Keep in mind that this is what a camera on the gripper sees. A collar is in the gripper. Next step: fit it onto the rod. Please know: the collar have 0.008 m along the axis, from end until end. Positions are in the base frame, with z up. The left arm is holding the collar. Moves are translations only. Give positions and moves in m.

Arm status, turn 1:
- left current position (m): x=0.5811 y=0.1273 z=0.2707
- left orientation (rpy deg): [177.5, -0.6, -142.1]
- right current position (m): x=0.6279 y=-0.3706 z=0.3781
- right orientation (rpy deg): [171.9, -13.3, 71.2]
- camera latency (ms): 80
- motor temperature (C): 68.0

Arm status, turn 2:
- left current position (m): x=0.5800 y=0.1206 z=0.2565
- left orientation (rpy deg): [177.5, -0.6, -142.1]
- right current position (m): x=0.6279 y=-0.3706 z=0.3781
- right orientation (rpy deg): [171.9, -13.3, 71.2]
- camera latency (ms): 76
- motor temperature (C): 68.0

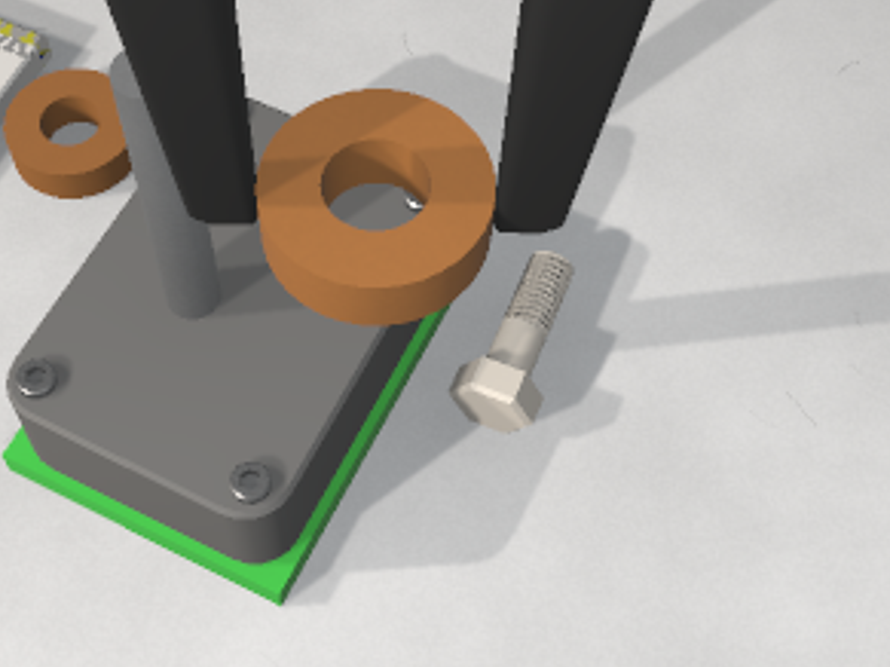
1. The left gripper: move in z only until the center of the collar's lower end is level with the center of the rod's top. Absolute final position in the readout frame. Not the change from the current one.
x=0.5800 y=0.1206 z=0.2437
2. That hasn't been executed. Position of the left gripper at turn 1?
x=0.5811 y=0.1273 z=0.2707
